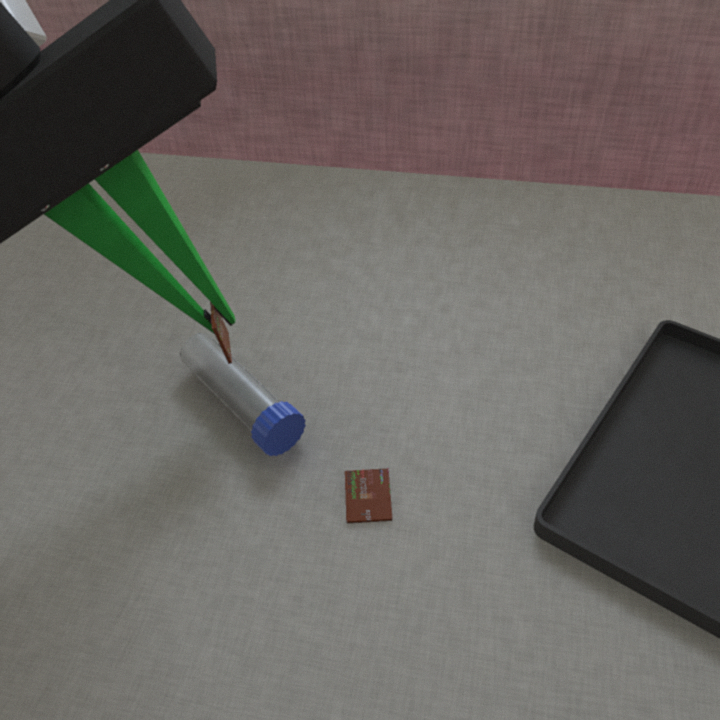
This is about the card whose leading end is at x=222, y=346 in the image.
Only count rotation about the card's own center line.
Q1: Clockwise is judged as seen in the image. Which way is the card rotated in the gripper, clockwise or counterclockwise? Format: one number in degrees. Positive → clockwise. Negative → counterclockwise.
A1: 16
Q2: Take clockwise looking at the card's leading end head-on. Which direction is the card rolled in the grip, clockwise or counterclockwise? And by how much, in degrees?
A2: clockwise, 16°
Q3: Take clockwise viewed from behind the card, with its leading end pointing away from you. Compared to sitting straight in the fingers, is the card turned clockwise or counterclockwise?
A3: counterclockwise
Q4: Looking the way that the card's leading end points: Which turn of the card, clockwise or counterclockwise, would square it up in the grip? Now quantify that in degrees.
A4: clockwise, 16°
